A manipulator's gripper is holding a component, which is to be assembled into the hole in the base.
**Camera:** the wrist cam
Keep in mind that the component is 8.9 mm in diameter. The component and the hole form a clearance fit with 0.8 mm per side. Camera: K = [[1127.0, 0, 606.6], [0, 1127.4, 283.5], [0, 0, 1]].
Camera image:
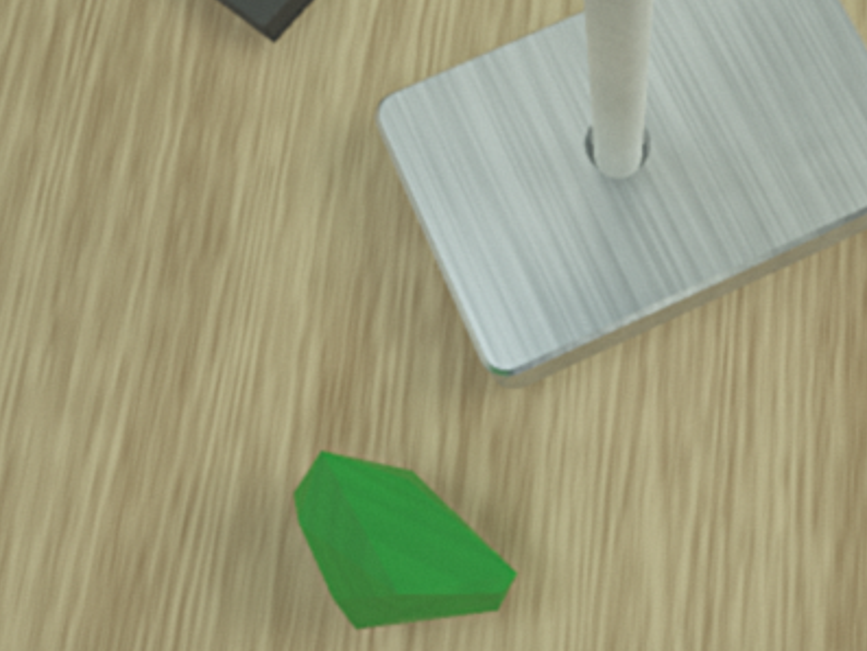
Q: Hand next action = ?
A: Tilt the component's top 3° further from the camera, pivoting on its tip. Shift the component 2 mm further from the camera. Then slide it straight in.
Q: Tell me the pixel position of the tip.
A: (617, 155)
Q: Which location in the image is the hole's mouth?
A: (617, 143)
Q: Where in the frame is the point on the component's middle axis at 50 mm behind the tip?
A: (618, 54)
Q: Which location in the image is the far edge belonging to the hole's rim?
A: (617, 117)
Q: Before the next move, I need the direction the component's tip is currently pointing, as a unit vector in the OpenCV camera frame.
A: [0.01, 0.18, 0.98]
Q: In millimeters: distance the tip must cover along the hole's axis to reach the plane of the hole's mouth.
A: 0 mm
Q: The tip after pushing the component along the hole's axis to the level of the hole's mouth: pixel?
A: (617, 156)
